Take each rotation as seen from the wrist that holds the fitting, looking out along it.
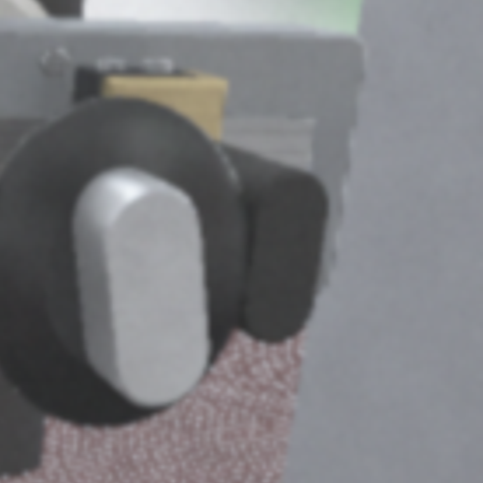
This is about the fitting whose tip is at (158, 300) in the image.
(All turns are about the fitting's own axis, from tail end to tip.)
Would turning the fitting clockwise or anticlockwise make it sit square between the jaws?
Anticlockwise
